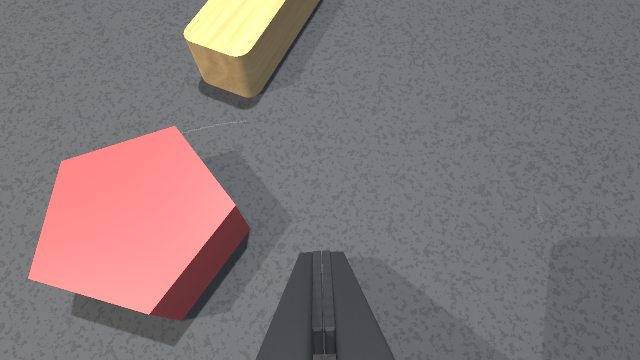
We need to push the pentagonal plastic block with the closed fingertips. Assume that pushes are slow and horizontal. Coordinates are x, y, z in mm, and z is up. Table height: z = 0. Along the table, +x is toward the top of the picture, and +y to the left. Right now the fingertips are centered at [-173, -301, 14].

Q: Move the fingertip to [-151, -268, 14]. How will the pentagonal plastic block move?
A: It slides, and turns counterclockwise by about 25° (seen from above).

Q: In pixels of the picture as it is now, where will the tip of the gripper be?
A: [208, 184]

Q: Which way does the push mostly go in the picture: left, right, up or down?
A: left

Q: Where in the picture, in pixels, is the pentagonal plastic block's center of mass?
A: [148, 223]

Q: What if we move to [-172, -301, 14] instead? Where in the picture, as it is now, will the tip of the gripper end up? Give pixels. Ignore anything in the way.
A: [321, 258]

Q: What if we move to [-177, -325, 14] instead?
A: [413, 277]
